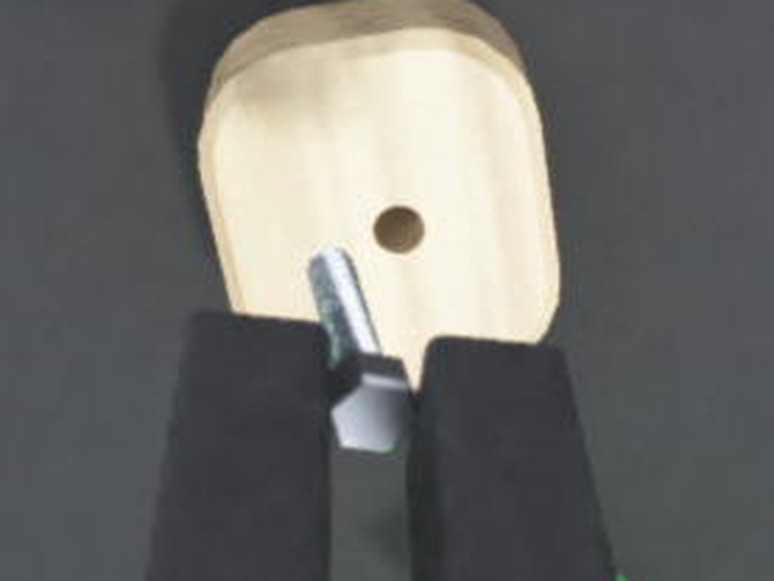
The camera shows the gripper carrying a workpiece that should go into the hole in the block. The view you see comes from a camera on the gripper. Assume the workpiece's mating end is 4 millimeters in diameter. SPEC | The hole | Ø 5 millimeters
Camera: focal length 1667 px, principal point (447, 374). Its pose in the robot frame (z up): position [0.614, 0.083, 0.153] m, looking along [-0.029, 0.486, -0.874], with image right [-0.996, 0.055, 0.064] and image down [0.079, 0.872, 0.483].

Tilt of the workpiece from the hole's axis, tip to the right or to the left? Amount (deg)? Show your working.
Tip at (330, 266)
20 mm back along its center line: (372, 410)
If it were straight, that would be at (330, 389)
The difference has a component of 40.2 px to the right
At about 14.3 px/mm, that's 40.2 / 14.3 = 2.8 mm
Its back end leans asin(2.8 / 20) = 8° that way, so its tip points to the left
Answer: 8° left
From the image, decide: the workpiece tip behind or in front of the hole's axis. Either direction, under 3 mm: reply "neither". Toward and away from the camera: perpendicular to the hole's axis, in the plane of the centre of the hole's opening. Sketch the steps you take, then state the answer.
Tip at (330, 266), hole at (399, 229)
Gap along the axis ≈ 18.8 mm
Pushed straight in, it lands at (329, 177)
Its miss has a component of 55.3 px toward the viewer
Scale that way ≈ 10.18 px/mm
Offset = 55.3 / 10.18 = 5.4 mm
Answer: in front
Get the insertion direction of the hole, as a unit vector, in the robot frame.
[0.00, 0.00, -1.00]
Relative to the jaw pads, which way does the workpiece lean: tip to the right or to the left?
left
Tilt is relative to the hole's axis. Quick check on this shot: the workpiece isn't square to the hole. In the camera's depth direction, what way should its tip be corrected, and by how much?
Away from the camera, 6°
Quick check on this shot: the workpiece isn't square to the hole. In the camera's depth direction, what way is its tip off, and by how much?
Toward the camera, 6°
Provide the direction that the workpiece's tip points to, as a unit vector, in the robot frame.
[0.14, -0.11, -0.98]
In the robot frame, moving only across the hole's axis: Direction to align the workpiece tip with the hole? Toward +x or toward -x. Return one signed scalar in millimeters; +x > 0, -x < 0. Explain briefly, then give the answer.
Move to the right ≈ 6.1 mm, along [-1.00, 0.03, 0.00]
Move away from the viewer ≈ 5.4 mm, along [0.03, 1.00, 0.00]
x: 6.1 × -1.0 + 5.4 × 0.03 = -5.9 mm
Answer: -5.9
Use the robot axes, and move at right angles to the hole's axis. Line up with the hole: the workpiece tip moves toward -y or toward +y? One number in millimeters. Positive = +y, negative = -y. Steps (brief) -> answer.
Move to the right ≈ 6.1 mm, along [-1.00, 0.03, 0.00]
Move away from the viewer ≈ 5.4 mm, along [0.03, 1.00, 0.00]
y: 6.1 × 0.03 + 5.4 × 1.0 = 5.6 mm
Answer: 5.6
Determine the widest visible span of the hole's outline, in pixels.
54
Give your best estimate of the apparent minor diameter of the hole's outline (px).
49
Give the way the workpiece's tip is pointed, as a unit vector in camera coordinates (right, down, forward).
[-0.21, -0.56, 0.80]
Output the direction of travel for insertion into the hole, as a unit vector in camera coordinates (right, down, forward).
[-0.06, -0.48, 0.87]
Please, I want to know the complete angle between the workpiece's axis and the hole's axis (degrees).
10
